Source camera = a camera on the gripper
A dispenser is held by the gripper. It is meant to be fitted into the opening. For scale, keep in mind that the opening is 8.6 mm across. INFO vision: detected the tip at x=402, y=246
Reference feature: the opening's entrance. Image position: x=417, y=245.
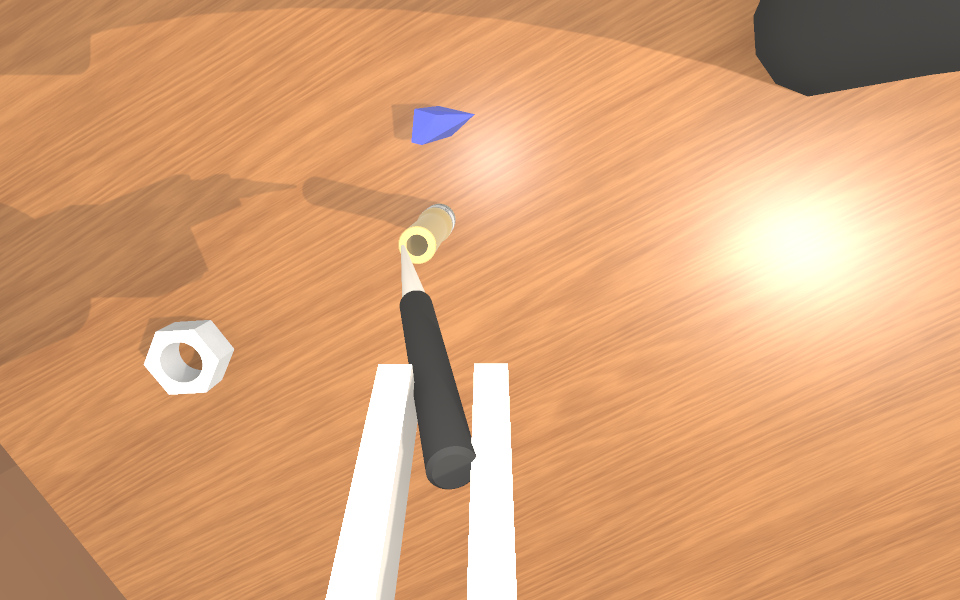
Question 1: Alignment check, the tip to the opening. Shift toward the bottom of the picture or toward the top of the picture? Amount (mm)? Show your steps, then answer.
Tip at x=402, y=246, opening at x=417, y=245
Gap along the axis ≈ 9.8 mm
Pushed straight in, it lands at x=406, y=243
Its miss has a component of 2.2 px toward the top of the picture
Scale that way ≈ 2.51 px/mm
Offset = 2.2 / 2.51 = 0.9 mm
So: 0.9 mm down

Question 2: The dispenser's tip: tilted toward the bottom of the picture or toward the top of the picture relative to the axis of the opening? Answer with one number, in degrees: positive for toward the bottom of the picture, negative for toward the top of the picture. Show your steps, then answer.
Tip at x=402, y=246
50 mm back along its center line: x=414, y=298
If it were straight, that would be at x=377, y=271
The difference has a component of 27.6 px toward the bottom of the picture
At about 3.28 px/mm, that's 27.6 / 3.28 = 8.4 mm
Its tail end leans asin(8.4 / 50) = 10° that way, so its tip points toward the top of the picture
So: -10
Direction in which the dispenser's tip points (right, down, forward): [-0.19, -0.39, 0.90]
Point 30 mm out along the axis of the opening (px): x=406, y=257
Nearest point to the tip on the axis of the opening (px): x=413, y=249
